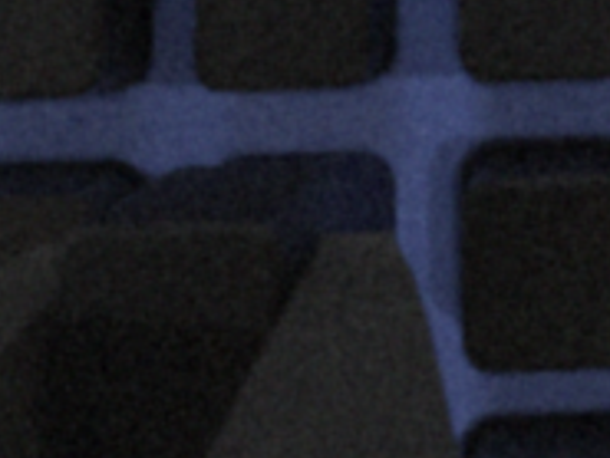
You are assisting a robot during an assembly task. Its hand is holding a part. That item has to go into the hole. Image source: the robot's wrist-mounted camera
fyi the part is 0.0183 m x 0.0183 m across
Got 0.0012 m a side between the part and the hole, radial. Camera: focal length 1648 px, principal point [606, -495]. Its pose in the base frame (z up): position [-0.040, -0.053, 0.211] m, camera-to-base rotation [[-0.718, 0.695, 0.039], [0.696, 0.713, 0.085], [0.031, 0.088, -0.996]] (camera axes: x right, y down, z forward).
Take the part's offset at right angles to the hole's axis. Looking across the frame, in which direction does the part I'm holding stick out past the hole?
To the left.
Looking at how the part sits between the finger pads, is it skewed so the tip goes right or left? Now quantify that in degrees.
0°
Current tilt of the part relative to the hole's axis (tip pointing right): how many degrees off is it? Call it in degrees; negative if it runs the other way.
0
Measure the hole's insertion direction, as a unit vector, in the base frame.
[0.22, 0.24, -0.95]
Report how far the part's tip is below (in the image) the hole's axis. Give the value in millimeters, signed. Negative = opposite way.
-3.1
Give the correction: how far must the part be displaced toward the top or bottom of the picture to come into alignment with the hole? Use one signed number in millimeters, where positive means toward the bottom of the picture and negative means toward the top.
+3.1 mm
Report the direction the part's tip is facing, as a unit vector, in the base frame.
[0.22, 0.24, -0.95]
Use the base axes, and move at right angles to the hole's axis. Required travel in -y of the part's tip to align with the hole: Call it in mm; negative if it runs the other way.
-3.7
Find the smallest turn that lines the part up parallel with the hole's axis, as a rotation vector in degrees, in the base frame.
[0, 0, 0]
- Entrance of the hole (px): [302, 252]
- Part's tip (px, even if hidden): [246, 261]
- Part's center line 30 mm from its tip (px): [175, 336]
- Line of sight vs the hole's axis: 13°
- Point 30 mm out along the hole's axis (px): [251, 316]
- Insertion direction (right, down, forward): [-0.02, 0.24, 0.97]
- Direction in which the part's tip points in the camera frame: [-0.02, 0.24, 0.97]
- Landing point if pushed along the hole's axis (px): [283, 222]
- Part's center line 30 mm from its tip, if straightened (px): [175, 336]
